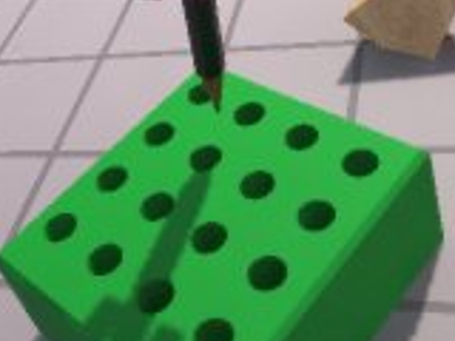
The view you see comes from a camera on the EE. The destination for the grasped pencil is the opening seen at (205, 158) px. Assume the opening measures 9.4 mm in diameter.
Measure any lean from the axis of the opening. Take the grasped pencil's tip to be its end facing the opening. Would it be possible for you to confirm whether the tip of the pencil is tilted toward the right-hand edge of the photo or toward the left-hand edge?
It is tilted toward the left-hand edge.
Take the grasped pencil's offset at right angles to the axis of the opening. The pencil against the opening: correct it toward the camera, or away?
toward the camera
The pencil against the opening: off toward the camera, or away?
away
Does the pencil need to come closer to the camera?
Yes.
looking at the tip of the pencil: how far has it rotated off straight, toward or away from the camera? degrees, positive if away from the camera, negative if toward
+6°
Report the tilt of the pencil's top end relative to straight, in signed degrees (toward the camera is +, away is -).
+6°
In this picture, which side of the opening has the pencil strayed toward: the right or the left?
It has strayed toward the right.
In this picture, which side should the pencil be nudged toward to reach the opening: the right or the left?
It should be nudged toward the left.
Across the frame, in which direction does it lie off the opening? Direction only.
right
